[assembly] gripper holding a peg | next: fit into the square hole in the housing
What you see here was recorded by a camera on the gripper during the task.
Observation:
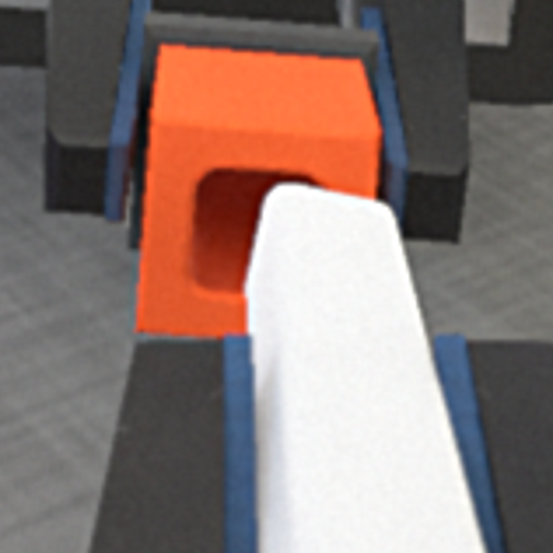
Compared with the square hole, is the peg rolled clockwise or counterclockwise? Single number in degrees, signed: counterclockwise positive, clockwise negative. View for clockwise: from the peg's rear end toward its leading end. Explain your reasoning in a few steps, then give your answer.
Across its leading end, its midline runs from [256, 242] to [384, 268]
Matched to the square hole, that would run from [255, 250] to [386, 260]
So it's rolled about 7° clockwise
=> -7

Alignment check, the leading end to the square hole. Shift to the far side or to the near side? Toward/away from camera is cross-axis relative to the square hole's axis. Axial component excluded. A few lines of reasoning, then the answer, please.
Leading end at [320, 255], square hole at [256, 235]
Gap along the axis ≈ 6.8 mm
Pushed straight in, it lands at [315, 218]
Its miss has a component of 12.1 px to the near side
Scale that way ≈ 13.99 px/mm
Offset = 12.1 / 13.99 = 0.9 mm
=> far side

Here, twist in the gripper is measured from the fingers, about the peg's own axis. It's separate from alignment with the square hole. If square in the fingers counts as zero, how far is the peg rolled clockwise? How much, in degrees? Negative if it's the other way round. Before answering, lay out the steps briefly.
Across its leading end, its midline runs from [256, 242] to [384, 268]
Square in the fingers, that would run from [255, 255] to [386, 255]
So it's rolled about 12° clockwise
=> +12

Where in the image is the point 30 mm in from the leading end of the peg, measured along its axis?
[354, 490]

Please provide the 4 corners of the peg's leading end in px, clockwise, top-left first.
[270, 180], [399, 207], [370, 329], [242, 303]

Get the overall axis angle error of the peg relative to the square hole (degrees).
0°

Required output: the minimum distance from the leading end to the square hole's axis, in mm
4.2 mm
